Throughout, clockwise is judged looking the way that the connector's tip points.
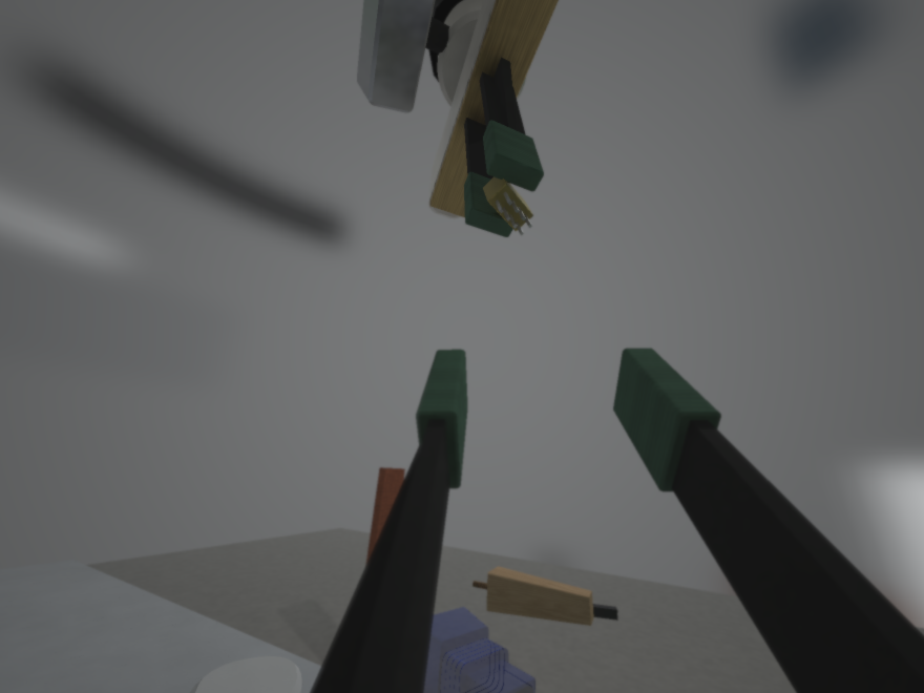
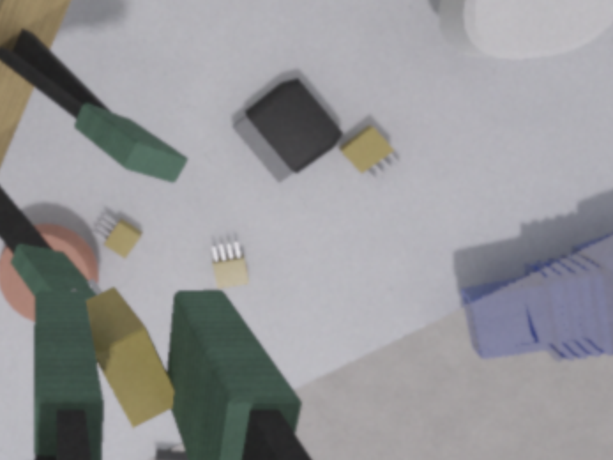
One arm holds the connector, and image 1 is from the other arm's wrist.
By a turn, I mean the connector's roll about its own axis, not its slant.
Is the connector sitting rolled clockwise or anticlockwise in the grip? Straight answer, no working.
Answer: anticlockwise

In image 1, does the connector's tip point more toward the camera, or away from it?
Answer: toward

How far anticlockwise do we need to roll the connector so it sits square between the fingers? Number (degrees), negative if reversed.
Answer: -25.5
